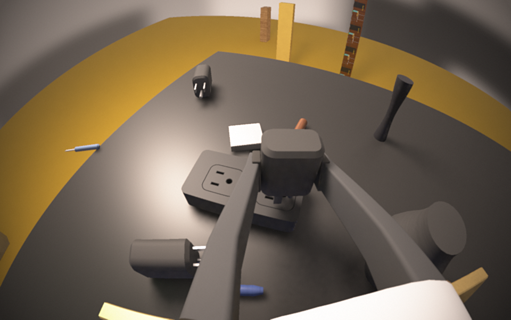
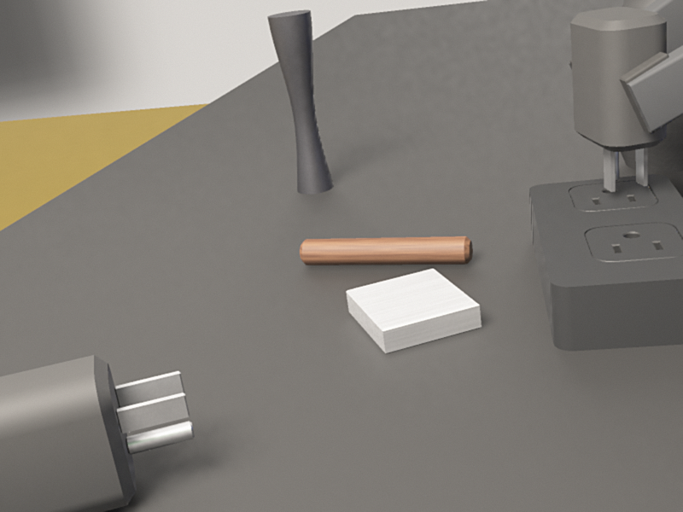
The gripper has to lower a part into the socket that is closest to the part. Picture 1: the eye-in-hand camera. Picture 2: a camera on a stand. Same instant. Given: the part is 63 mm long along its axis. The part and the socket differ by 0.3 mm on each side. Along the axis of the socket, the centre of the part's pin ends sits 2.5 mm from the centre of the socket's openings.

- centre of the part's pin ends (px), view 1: (282, 196)
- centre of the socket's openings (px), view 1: (277, 192)
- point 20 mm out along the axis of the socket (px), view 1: (279, 178)
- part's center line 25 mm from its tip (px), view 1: (286, 178)
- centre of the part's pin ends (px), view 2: (619, 183)
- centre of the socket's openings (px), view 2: (612, 195)
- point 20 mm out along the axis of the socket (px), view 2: (610, 143)
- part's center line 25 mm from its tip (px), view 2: (618, 119)
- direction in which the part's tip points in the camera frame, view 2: [0.13, 0.92, 0.36]
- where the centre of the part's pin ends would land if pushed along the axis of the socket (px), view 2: (619, 190)
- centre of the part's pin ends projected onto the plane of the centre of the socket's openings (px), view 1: (282, 198)
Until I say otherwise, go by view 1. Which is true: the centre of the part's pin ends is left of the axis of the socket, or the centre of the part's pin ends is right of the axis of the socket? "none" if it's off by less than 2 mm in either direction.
right
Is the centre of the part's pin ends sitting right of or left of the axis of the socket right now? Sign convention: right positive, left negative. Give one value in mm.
5.2
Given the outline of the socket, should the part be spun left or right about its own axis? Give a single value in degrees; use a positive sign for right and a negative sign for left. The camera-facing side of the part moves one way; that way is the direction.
-16.1
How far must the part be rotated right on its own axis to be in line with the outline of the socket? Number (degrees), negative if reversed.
-16.1
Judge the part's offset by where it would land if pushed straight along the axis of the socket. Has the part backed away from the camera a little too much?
No
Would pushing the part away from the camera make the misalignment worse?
No
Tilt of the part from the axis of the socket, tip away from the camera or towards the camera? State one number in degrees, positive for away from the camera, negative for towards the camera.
0.4
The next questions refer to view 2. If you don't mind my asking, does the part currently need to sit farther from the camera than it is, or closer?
closer
